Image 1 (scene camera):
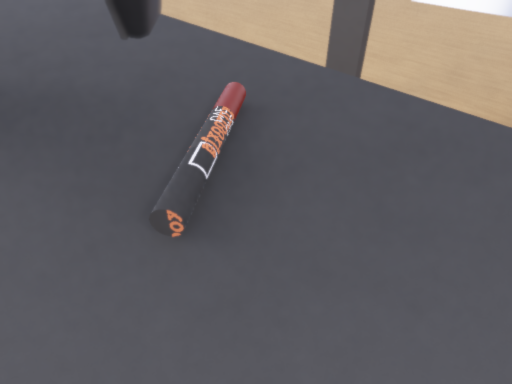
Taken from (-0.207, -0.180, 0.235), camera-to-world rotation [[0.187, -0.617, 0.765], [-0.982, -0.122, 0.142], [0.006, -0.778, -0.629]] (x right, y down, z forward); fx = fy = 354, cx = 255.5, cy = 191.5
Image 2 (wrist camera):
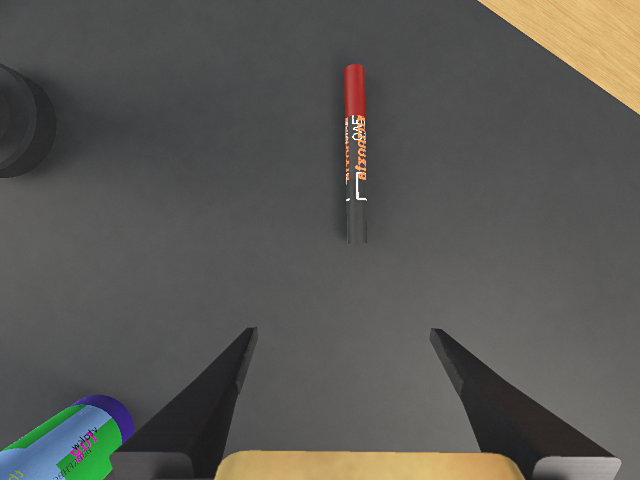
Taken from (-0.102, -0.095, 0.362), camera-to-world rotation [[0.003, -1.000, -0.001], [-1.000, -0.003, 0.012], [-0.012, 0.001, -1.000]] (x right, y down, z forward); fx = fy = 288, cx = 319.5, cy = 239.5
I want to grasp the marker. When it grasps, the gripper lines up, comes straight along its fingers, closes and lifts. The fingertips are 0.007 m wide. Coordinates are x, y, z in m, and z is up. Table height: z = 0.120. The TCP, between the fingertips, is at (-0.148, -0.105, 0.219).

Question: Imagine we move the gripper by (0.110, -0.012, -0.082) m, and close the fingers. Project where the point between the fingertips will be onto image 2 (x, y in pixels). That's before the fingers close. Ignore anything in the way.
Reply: (352, 158)

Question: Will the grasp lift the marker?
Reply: No

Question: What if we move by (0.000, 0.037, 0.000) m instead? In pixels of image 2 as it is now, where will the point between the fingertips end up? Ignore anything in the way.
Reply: (267, 332)

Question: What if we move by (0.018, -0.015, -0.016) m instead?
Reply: (368, 289)
